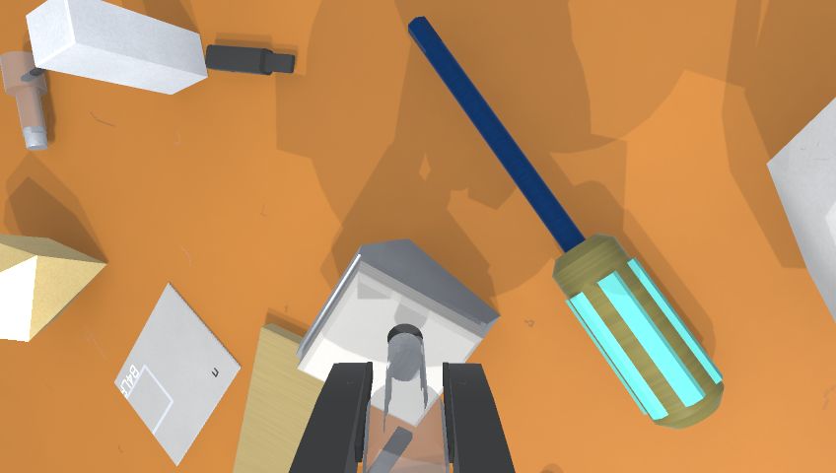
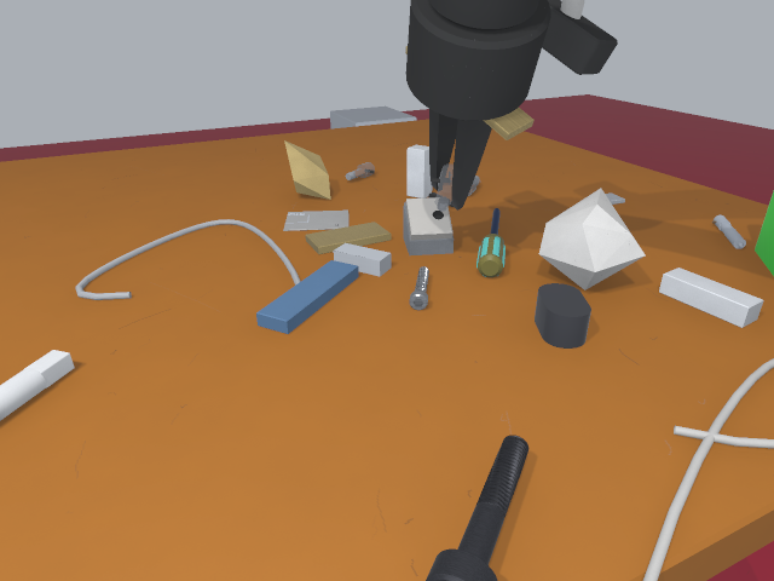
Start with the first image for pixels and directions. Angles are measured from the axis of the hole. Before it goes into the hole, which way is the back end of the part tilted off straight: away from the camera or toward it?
The back end is tilted 3° toward the camera.

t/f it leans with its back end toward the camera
true

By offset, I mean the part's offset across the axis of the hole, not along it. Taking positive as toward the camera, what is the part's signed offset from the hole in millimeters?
+2.6 mm

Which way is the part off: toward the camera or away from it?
Toward the camera, 2.6 mm.
